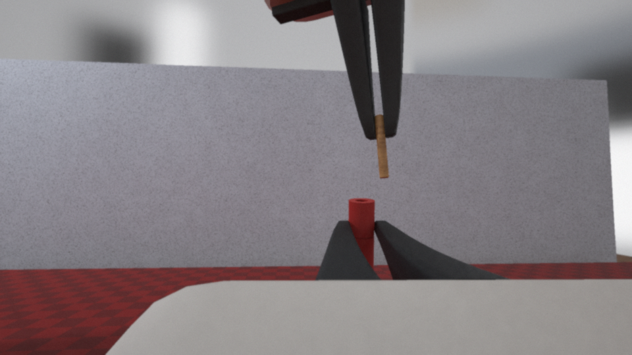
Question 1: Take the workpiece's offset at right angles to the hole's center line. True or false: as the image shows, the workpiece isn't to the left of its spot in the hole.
True
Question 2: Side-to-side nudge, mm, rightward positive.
-12 mm
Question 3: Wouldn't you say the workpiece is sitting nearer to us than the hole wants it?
No
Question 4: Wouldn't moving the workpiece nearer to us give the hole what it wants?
Yes
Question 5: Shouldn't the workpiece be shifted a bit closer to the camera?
Yes
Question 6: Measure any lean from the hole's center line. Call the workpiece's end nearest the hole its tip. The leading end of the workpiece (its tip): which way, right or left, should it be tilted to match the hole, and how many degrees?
Left, 5.4°
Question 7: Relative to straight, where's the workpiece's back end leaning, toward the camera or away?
It's leaning away from the camera.
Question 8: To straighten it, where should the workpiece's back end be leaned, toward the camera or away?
It should be leaned toward the camera.
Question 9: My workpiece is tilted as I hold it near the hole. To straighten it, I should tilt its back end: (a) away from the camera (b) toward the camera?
b
